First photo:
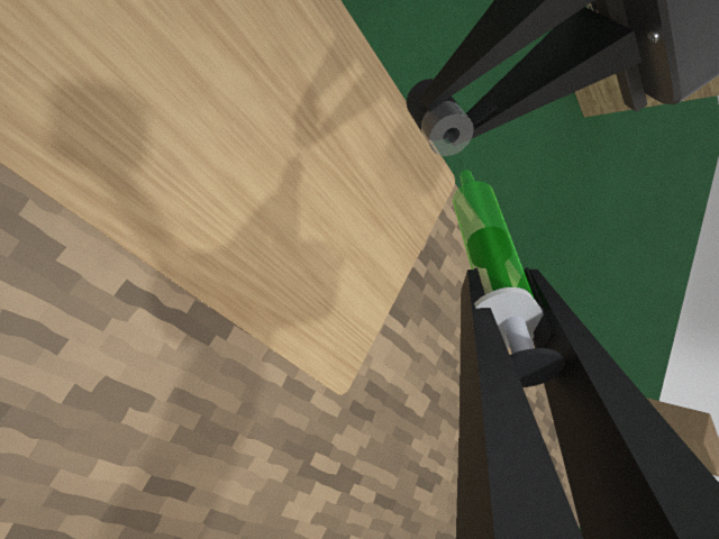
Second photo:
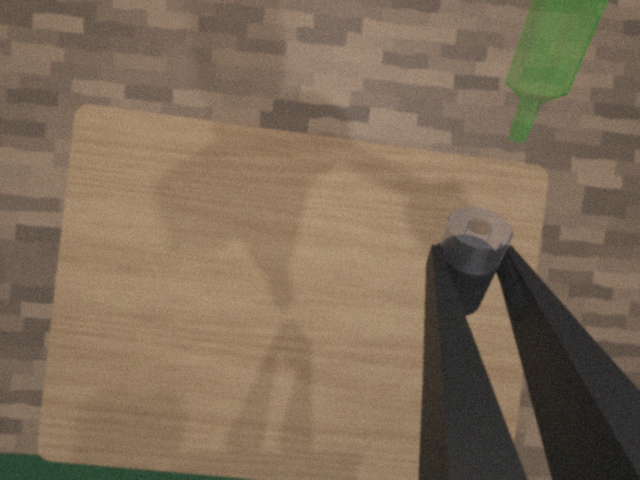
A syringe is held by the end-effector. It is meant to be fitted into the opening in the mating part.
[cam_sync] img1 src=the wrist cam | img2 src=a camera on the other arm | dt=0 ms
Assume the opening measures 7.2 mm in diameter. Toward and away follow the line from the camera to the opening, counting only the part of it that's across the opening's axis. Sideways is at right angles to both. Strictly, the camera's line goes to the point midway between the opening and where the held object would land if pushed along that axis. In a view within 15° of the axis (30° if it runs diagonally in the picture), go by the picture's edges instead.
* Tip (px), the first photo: (465, 174)
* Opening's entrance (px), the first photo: (451, 135)
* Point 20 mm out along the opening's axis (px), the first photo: (469, 162)
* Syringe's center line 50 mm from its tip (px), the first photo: (498, 277)
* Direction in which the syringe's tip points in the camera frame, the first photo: [-0.04, -0.74, 0.67]
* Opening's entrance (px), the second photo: (479, 226)
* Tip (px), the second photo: (516, 139)
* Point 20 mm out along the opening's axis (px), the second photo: (500, 172)
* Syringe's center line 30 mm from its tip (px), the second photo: (566, 7)
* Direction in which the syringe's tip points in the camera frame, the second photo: [-0.07, 0.81, 0.59]
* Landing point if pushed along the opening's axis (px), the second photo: (485, 218)
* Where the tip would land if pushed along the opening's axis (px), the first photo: (440, 136)

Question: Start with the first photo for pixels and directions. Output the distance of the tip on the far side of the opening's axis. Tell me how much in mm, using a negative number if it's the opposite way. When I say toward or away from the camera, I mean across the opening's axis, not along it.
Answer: -3

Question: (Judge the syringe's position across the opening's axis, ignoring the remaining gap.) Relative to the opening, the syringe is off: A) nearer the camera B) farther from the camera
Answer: A

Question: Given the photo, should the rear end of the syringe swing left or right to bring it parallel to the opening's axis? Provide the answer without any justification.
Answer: Right

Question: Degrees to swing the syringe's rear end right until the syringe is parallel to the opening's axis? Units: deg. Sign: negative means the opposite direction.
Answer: 9.3

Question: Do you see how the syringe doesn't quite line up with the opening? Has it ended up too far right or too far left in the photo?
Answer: It's ended up too far left.

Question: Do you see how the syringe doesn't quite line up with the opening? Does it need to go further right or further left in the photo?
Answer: It needs to go further right.
